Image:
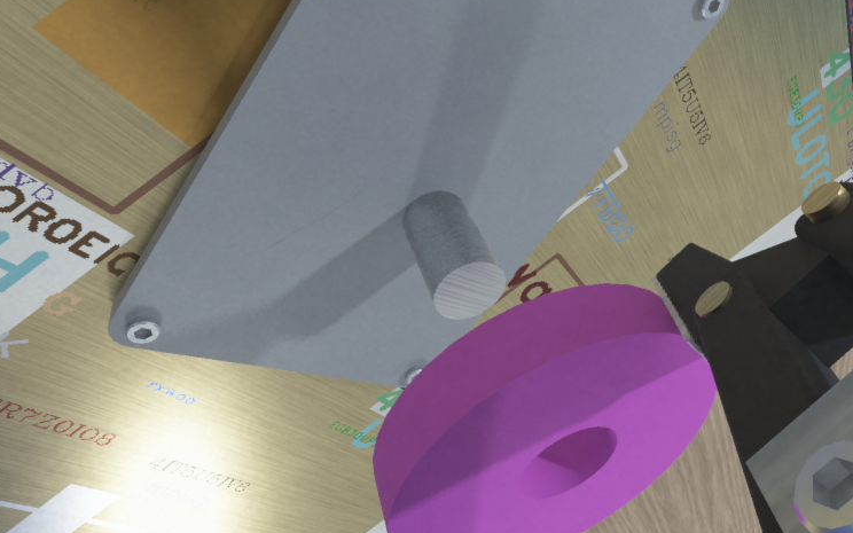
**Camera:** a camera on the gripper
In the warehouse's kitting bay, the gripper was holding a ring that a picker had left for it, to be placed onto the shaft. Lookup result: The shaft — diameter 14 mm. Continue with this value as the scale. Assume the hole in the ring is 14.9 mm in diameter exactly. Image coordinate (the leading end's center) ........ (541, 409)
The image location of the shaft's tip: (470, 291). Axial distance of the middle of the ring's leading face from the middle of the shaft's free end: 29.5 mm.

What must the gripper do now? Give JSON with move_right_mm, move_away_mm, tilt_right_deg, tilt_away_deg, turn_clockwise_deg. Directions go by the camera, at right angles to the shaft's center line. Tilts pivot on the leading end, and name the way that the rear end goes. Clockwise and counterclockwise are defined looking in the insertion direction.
{"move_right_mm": -1.7, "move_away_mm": 2.8, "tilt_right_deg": 0, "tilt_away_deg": 0, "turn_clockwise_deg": 0}
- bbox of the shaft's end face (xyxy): [433, 261, 505, 319]
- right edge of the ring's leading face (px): (680, 329)
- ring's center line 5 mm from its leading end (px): (556, 438)
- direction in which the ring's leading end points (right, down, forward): [-0.42, -0.55, 0.72]
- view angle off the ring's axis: 61 degrees
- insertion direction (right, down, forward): [-0.42, -0.55, 0.72]
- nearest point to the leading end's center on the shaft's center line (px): (535, 423)
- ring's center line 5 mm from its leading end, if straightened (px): (556, 438)
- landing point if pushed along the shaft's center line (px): (474, 277)
